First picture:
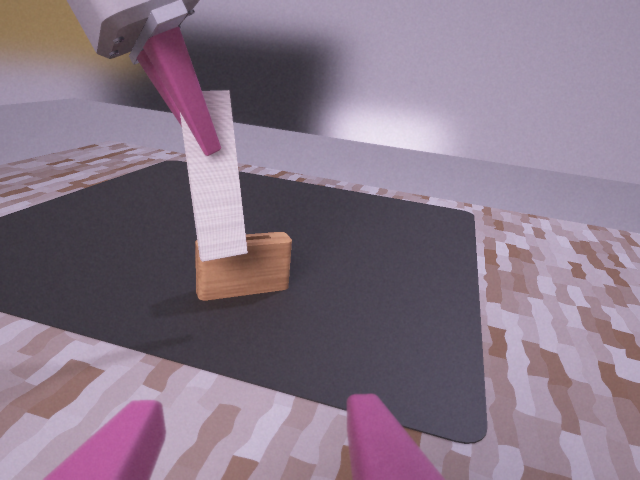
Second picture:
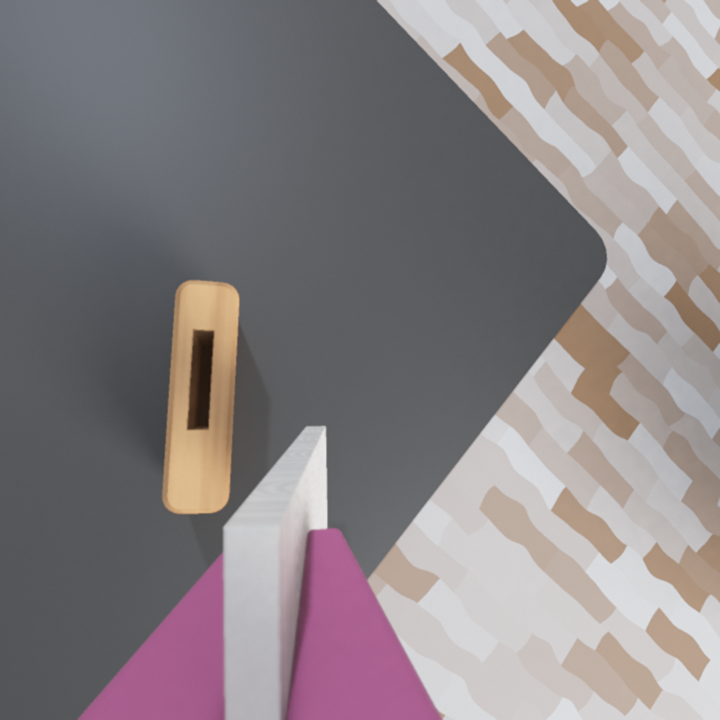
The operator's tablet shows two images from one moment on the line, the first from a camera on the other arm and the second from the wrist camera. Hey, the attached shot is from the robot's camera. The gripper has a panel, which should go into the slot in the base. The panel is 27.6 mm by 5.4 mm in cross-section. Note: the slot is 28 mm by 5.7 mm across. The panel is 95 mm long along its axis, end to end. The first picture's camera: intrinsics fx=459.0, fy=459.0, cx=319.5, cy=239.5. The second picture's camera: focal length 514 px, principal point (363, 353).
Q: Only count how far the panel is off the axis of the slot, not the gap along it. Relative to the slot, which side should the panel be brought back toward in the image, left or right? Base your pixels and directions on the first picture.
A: Right
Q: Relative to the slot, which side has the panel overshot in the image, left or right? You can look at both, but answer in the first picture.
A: Left
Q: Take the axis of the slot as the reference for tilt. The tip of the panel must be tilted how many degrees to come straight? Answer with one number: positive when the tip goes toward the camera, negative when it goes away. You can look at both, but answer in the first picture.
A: -11°
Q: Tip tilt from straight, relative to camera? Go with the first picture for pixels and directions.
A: 11° toward the camera.
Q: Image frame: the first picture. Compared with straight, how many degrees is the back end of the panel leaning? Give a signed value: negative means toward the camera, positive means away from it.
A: +11°
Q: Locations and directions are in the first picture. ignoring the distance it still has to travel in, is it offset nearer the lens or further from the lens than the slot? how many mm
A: nearer the lens, 38.6 mm
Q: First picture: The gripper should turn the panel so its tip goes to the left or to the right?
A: So the tip goes to the left.
